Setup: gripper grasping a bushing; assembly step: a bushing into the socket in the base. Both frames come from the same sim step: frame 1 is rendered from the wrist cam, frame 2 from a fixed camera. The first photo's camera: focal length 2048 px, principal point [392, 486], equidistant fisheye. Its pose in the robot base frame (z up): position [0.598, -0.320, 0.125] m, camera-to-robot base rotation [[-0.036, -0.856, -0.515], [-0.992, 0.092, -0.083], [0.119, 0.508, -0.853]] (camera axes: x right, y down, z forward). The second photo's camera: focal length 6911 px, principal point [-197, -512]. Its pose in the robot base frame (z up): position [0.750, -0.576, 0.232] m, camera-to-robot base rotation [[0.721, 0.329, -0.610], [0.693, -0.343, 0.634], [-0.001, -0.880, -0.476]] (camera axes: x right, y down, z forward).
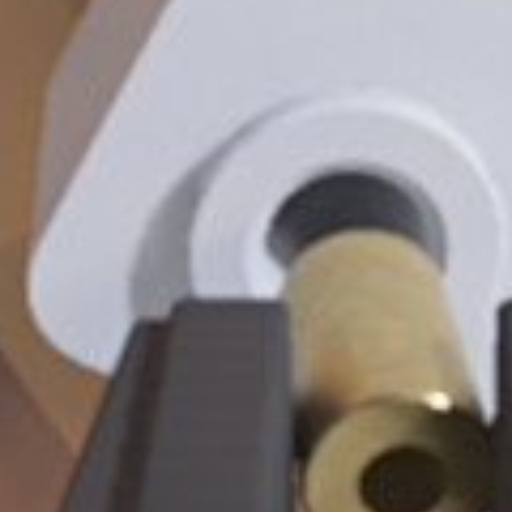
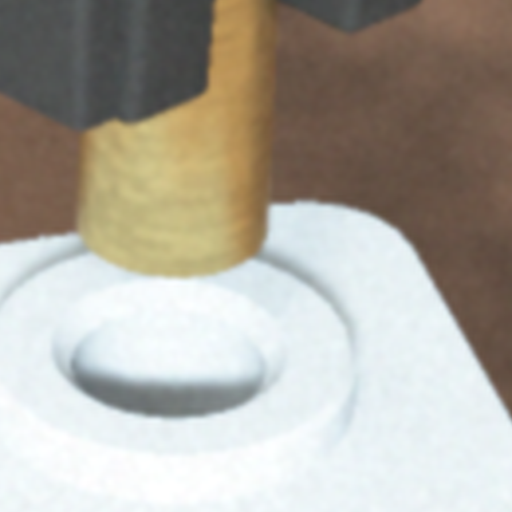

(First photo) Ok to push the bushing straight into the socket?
Yes. It's lined up and straight, so guide it straight in.
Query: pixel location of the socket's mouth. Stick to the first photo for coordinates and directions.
[347, 255]
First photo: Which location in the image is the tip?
[361, 311]
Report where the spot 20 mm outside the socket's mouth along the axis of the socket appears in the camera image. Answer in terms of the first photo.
[382, 398]
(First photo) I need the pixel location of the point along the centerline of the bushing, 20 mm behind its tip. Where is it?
[399, 473]
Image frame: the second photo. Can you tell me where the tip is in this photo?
[172, 223]
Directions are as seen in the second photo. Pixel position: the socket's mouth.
[169, 348]
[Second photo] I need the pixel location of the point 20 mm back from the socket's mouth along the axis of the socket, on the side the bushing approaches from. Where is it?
[178, 51]
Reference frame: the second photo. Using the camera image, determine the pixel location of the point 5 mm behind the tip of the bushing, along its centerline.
[175, 149]
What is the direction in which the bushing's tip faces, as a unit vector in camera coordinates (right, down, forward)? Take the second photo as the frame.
[0.00, 0.88, 0.47]
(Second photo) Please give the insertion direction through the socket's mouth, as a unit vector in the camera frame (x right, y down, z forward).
[0.00, 0.88, 0.48]
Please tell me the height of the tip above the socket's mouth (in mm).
8 mm
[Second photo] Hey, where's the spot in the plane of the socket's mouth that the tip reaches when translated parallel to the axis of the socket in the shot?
[169, 348]
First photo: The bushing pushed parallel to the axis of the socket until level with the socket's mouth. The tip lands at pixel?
[347, 255]
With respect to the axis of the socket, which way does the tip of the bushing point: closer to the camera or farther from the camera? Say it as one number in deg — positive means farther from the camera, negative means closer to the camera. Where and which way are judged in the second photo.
0
